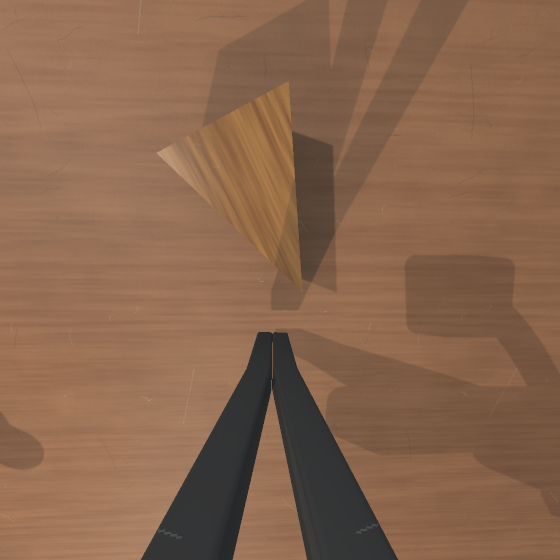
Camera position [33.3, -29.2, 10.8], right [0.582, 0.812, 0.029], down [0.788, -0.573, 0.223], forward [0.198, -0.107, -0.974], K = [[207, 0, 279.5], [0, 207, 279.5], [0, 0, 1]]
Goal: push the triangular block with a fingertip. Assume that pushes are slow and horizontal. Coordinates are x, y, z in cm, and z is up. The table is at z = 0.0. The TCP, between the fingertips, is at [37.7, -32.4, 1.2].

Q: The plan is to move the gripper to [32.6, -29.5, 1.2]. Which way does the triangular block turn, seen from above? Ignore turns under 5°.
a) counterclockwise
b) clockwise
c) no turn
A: a
